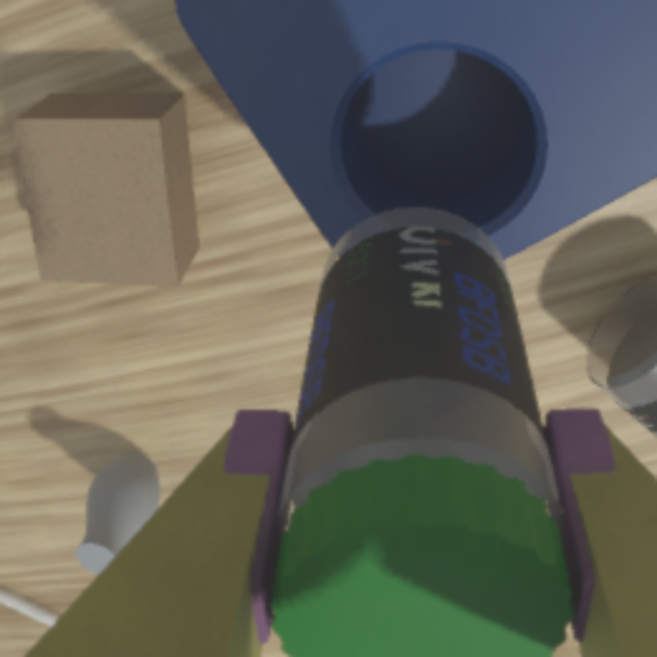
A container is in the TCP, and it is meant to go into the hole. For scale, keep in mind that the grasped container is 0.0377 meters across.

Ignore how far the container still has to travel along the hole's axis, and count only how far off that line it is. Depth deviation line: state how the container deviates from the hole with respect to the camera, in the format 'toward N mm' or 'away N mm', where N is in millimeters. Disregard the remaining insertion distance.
away 22.9 mm
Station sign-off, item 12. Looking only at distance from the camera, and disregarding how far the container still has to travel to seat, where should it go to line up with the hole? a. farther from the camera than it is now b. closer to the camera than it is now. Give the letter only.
b
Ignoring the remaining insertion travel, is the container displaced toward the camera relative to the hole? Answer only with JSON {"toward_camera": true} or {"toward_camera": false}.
{"toward_camera": false}
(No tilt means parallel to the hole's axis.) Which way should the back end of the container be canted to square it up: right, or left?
It should be canted left.
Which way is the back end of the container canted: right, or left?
It's canted right.
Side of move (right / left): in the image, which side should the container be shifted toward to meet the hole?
Right
